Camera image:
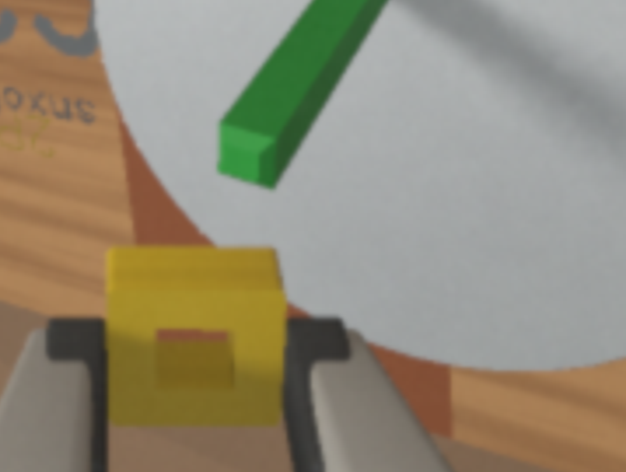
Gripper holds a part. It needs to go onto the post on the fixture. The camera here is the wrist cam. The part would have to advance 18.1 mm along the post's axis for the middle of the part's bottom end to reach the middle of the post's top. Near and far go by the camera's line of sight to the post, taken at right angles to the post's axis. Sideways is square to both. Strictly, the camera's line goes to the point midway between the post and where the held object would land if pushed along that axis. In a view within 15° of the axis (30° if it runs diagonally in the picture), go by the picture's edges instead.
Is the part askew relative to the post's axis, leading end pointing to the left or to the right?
left
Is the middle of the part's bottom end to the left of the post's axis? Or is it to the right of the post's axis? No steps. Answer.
right
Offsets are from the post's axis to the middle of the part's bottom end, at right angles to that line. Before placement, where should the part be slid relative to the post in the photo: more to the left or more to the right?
It should be slid more to the left.
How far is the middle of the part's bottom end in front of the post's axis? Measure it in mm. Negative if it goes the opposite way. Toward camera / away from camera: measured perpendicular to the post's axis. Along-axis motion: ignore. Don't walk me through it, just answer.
-3.3
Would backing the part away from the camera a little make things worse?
Yes
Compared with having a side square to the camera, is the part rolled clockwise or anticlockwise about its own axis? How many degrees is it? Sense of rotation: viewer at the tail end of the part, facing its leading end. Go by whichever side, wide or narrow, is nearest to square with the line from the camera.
clockwise, 4°
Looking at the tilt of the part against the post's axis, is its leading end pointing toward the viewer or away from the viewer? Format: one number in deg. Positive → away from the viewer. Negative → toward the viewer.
12
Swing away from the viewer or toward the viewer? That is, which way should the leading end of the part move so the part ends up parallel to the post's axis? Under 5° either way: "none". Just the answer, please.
toward
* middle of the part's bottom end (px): (191,311)
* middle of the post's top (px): (241,163)
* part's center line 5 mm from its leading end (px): (194,353)
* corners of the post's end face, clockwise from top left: (225,143), (258,153), (257,183), (224,173)
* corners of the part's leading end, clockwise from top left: (107,244), (277,244), (271,375), (110,375)
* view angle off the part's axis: 44°
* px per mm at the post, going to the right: 9.3
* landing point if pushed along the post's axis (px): (258,203)
